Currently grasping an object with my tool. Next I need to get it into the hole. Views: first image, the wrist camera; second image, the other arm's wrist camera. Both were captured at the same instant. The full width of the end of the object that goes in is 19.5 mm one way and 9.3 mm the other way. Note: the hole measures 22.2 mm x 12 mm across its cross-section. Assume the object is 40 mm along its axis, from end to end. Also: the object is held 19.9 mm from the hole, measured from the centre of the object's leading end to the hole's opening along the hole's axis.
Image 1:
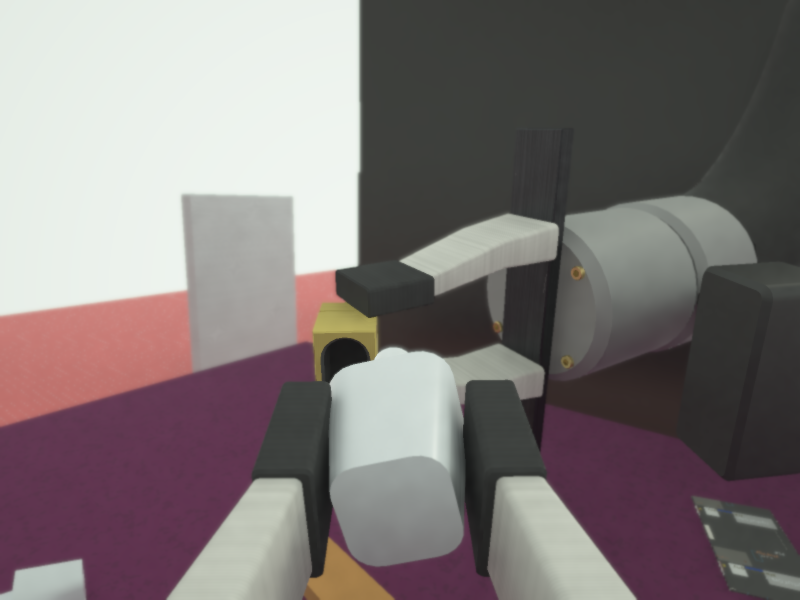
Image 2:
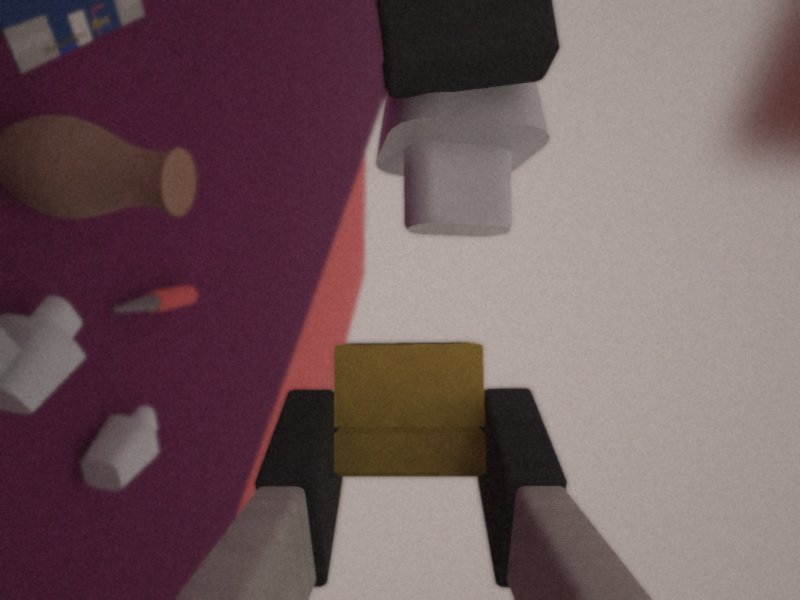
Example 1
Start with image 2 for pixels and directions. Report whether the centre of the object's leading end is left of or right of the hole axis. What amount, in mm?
Right, 9.8 mm
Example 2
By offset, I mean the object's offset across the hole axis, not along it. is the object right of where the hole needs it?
yes
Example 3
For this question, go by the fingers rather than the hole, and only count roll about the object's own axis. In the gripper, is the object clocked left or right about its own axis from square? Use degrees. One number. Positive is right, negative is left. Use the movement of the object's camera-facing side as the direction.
13
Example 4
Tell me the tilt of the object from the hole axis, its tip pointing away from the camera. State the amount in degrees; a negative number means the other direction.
-2
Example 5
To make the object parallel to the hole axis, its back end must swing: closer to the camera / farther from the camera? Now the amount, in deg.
Closer, 2°
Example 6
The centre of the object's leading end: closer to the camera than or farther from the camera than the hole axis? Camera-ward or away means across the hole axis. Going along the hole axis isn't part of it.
Closer
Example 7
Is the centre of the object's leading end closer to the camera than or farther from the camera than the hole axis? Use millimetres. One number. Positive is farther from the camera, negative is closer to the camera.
-13.6
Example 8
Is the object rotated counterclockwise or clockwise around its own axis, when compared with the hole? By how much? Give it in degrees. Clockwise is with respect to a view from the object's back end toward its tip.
Counterclockwise, 13°
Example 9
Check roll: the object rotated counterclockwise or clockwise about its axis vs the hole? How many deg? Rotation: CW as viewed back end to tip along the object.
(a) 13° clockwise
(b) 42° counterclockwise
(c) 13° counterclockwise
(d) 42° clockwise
c
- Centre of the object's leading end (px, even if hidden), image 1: (398, 382)
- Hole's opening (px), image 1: (346, 376)
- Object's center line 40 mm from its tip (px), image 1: (397, 511)
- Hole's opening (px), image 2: (408, 343)
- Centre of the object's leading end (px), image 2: (459, 230)
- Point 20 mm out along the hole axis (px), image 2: (407, 244)
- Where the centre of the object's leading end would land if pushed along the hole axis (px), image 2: (461, 345)
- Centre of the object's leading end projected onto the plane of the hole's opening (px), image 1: (396, 346)
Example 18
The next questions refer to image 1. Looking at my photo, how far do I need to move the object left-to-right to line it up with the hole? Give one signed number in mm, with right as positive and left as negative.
-13.4 mm
